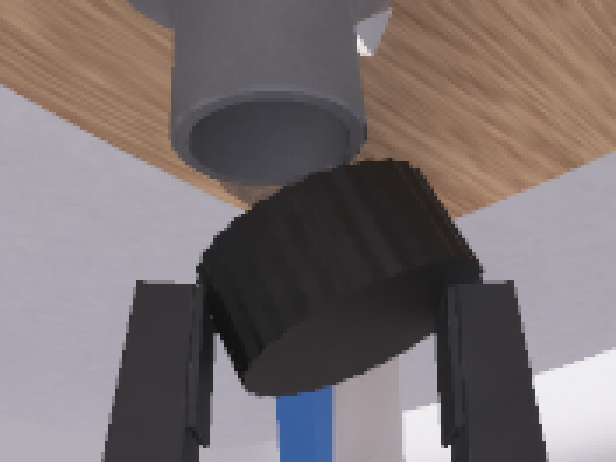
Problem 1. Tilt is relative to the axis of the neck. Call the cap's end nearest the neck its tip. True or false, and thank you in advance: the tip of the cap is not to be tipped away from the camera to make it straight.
True

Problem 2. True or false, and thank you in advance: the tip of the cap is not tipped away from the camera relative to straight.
False

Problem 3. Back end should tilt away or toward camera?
away

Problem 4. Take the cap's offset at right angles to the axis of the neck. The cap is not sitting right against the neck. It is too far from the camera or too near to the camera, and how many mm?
Too far from the camera, by 7 mm.

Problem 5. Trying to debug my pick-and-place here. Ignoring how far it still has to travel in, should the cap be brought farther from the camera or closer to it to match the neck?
Closer

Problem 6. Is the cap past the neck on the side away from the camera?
Yes

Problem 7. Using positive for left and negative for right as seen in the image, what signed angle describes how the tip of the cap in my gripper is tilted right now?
21°

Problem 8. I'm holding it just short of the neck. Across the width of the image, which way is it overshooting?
To the right.

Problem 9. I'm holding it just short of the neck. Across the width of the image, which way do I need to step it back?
To the left.
